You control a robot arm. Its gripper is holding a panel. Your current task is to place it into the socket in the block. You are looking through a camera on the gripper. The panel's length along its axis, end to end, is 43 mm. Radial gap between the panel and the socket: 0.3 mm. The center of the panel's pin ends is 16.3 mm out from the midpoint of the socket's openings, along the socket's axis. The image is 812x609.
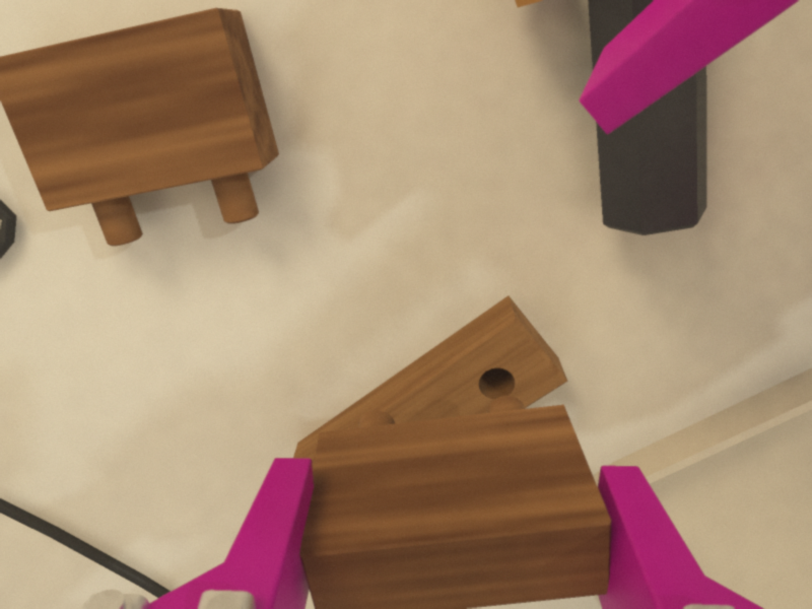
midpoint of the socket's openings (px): (450, 414)
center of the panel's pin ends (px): (440, 416)
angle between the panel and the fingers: 5 deg
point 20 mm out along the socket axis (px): (453, 463)
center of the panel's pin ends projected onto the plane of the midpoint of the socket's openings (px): (439, 380)
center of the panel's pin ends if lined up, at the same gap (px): (452, 453)
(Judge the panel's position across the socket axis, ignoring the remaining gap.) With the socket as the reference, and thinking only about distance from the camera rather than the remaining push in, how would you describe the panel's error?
Closer to the camera than the target
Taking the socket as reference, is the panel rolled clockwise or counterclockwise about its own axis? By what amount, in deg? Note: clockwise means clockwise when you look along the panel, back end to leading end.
clockwise, 32 deg
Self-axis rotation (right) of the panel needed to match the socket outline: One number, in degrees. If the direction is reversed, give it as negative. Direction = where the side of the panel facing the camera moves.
-32
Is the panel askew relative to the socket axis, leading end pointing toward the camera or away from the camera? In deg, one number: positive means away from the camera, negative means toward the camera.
-4
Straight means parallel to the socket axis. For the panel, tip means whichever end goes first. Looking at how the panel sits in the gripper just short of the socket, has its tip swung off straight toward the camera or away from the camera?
Its tip has swung 4° toward the camera.
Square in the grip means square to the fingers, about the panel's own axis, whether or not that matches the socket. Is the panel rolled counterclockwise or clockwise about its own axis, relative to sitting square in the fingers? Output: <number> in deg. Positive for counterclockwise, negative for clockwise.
7
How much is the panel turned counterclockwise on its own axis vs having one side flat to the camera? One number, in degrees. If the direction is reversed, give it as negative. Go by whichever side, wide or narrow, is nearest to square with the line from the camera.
1
